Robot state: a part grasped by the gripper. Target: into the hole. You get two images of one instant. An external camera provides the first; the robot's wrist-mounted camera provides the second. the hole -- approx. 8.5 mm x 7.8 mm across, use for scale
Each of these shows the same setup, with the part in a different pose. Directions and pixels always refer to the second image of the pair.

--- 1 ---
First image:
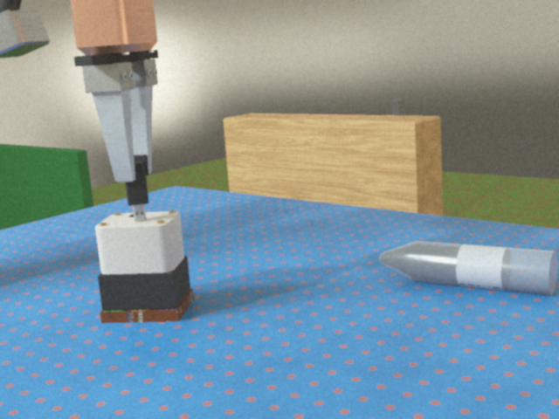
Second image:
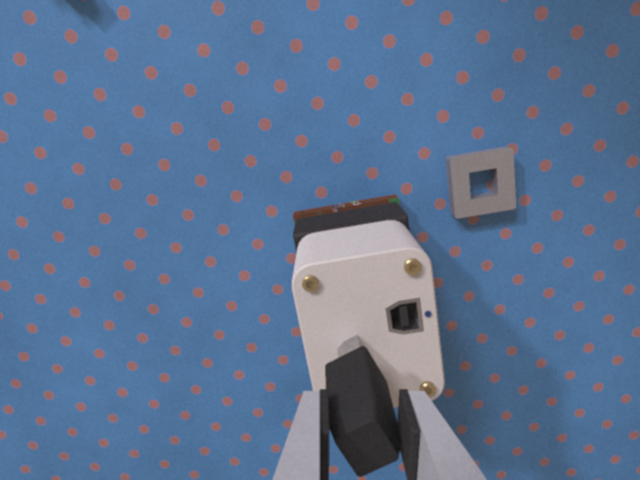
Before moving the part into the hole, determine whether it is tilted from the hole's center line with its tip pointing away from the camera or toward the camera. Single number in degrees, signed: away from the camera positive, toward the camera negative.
0
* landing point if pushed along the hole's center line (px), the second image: (352, 350)

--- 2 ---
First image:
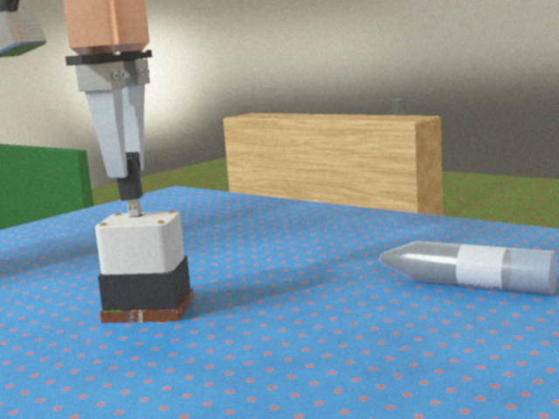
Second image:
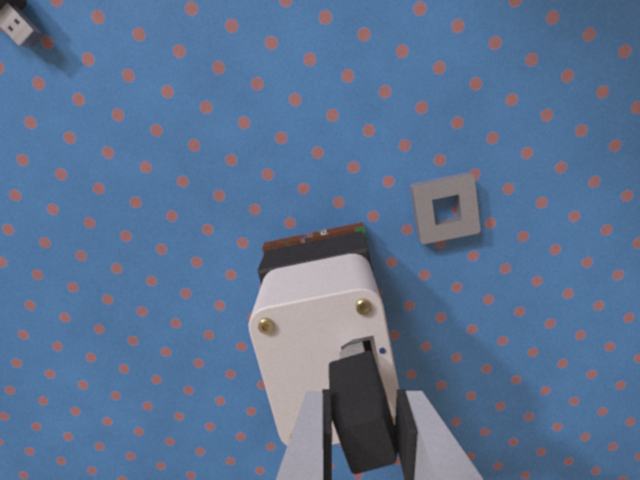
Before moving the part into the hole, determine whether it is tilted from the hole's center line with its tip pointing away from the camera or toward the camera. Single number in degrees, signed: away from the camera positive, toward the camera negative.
4
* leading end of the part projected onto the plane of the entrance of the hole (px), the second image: (353, 355)

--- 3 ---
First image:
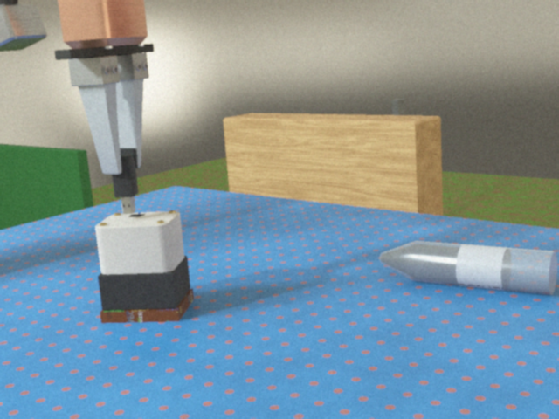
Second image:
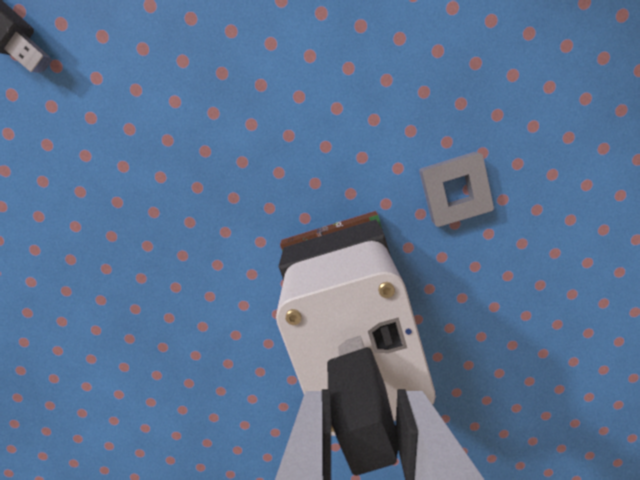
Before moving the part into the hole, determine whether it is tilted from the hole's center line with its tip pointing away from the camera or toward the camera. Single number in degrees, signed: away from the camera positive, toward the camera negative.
0
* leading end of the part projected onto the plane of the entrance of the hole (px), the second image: (351, 342)

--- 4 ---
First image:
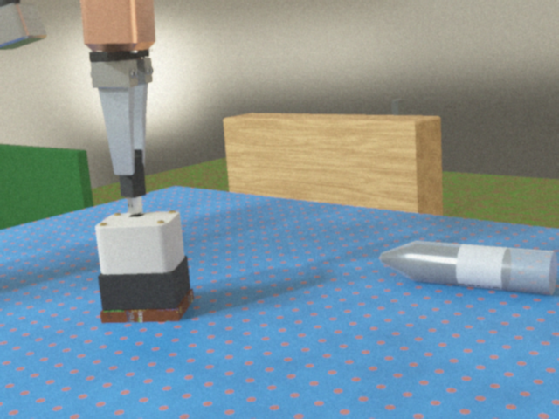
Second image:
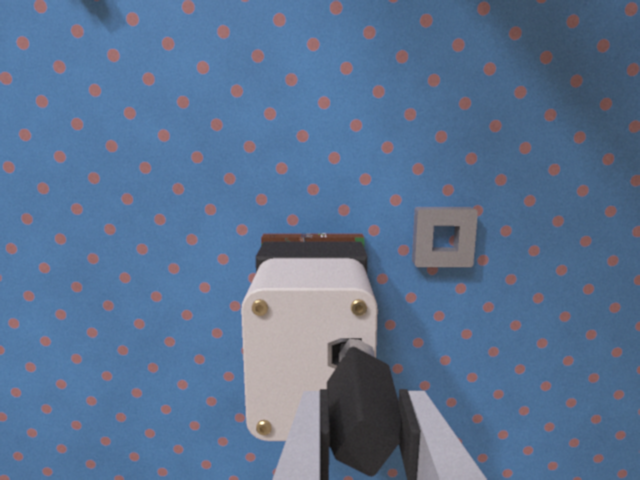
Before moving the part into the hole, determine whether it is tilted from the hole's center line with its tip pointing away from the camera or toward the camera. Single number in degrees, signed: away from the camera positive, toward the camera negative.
-2
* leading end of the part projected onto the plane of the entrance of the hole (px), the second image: (354, 348)
